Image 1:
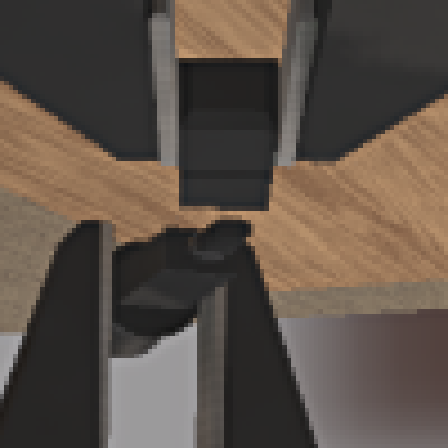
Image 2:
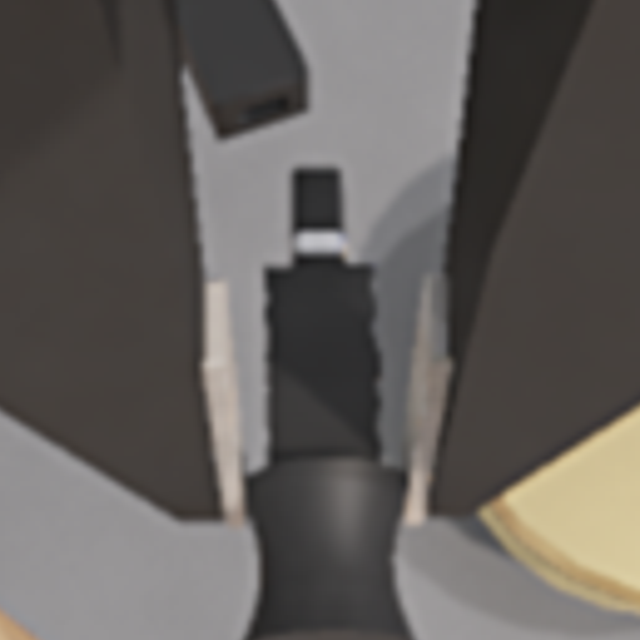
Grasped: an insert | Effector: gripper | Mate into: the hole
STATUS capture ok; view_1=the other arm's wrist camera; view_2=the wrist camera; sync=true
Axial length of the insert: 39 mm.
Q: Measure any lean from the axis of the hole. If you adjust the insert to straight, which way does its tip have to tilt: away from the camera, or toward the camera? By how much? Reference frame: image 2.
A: Toward the camera, 5 degrees

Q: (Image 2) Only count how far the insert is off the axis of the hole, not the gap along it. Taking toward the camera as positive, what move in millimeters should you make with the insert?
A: -2.2 mm

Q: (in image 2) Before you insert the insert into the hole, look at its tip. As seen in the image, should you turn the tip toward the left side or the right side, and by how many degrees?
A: The left side, 20 degrees

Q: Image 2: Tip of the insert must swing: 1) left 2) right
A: 1

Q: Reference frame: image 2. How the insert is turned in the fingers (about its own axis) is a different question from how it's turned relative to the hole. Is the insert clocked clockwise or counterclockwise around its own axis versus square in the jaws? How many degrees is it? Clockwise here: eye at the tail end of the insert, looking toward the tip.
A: 0 degrees

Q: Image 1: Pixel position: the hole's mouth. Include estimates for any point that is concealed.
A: (224, 178)

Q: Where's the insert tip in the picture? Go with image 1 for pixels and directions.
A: (234, 227)

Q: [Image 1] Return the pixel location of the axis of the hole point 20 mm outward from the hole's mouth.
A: (221, 235)

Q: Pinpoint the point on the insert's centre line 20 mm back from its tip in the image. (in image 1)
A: (169, 275)

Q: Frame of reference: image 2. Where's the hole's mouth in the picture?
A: (265, 110)

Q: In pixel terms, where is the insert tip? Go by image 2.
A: (316, 172)

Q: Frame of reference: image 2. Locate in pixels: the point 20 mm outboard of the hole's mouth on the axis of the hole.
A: (357, 313)

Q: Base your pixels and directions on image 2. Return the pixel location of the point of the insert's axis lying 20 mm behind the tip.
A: (322, 404)

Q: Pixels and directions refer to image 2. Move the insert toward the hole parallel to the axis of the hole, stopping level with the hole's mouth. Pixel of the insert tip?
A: (277, 90)

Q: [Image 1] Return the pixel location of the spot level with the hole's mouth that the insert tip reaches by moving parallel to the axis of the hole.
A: (236, 203)

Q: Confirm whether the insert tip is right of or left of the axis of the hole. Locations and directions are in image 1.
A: Right
